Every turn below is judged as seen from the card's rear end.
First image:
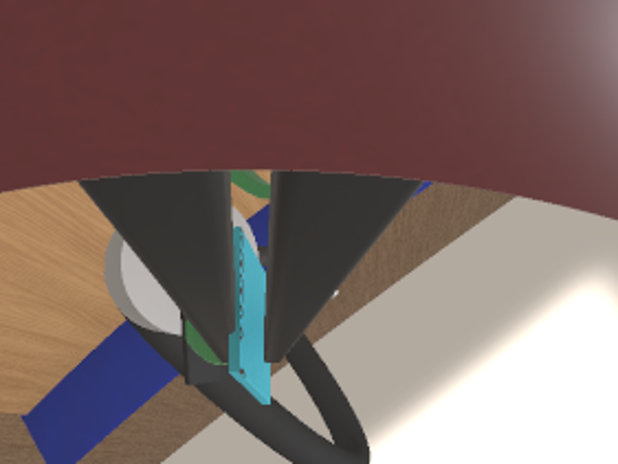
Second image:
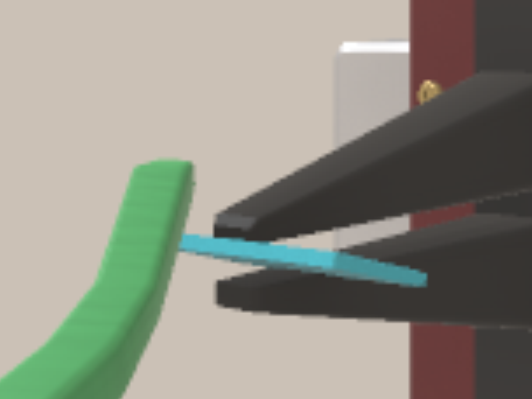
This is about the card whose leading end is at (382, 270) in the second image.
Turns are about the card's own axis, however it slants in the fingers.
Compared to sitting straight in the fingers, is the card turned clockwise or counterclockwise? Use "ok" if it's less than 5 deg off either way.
Counterclockwise
